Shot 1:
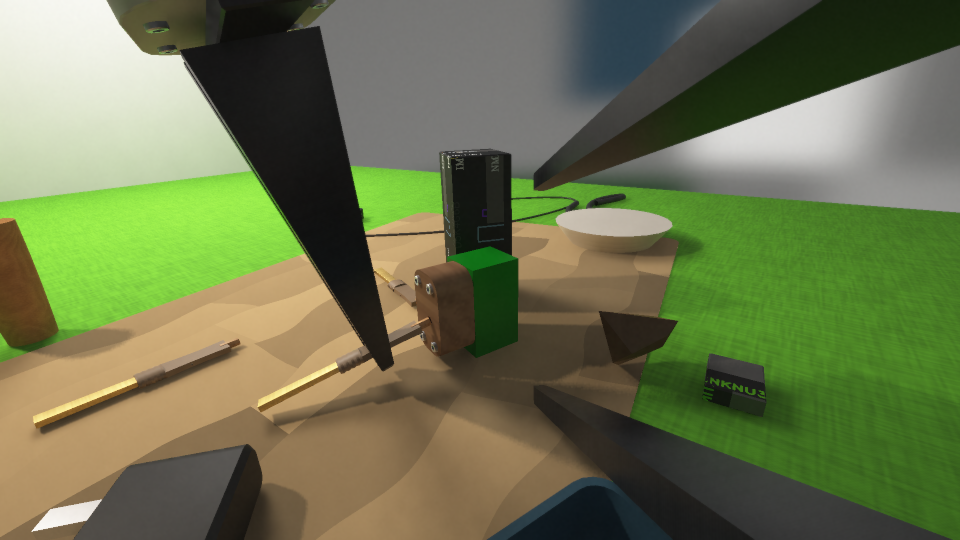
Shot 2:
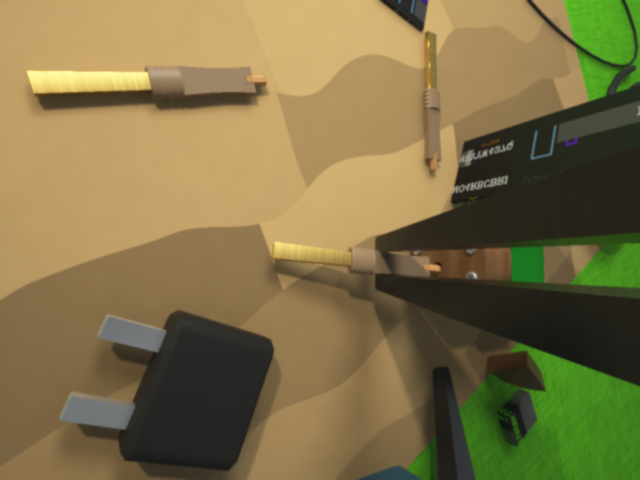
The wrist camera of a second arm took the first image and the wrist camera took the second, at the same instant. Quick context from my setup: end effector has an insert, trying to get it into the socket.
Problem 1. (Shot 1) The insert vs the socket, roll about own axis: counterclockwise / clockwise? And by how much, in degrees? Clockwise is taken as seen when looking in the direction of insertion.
Unclear from this view: probably between 9° clockwise and 19° counterclockwise. A closer look or another angle would help.
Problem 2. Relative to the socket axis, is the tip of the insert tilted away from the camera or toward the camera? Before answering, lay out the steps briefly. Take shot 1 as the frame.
If it were straight, the insert would be seen about 69° from end-on
It's seen about 80° from end-on
Its back end leans 80 - 69 = 11° away from the camera, so its tip points toward the camera
Final answer: toward
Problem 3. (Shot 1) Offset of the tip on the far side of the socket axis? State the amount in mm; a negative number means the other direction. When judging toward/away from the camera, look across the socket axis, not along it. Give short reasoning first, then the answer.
Shot 1: tip at [429, 320], socket at [429, 320]
Shot 2: tip at [438, 269], socket at [437, 266]
Let g be the gap along the axis, d the offset away from shot 1's camera, and s the offset downward in shot 1
s ≈ 0.0 mm
In shot 1 it looks 0.0 mm out along the axis: 0.93 g + 0.36 d = 0.0
In shot 2 it looks 1.3 mm across the axis (down is positive): -0.86 d + 0.5 s = 1.3
Solving: g = 0.6 mm, d = -1.5 mm
Final answer: -1.5
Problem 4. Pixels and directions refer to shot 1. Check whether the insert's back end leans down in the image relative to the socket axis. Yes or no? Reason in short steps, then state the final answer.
Tip at [429, 320]
50 mm back along its center line: [318, 376]
If it were straight, that would be at [312, 359]
The difference has a component of 18.9 px down in the image
At about 2.58 px/mm, that's 18.9 / 2.58 = 7.3 mm
Its back end leans asin(7.3 / 50) = 8° that way, so its tip points up in the image
Final answer: yes
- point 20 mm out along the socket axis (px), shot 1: [387, 334]
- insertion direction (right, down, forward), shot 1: [0.84, -0.22, 0.50]
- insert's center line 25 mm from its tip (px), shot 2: [387, 263]
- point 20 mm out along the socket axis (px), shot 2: [404, 266]
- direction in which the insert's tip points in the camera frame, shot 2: [0.94, 0.12, 0.31]
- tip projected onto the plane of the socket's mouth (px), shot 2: [438, 269]
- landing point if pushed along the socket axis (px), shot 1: [430, 320]
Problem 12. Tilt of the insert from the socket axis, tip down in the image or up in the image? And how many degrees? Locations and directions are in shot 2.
6° down
